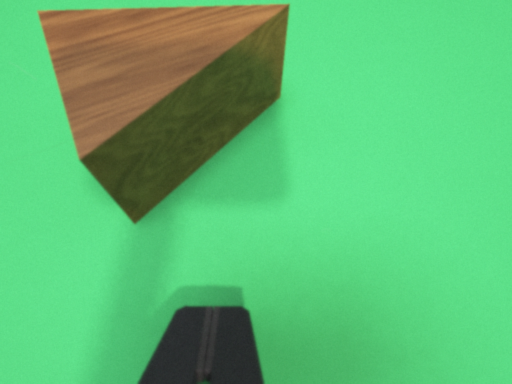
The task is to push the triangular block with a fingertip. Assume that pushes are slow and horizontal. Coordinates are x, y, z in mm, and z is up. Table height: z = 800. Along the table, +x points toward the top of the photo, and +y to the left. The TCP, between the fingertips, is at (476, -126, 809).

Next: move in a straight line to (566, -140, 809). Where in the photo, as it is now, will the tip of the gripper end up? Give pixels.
(265, 52)

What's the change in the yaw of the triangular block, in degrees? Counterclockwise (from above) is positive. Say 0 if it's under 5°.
23
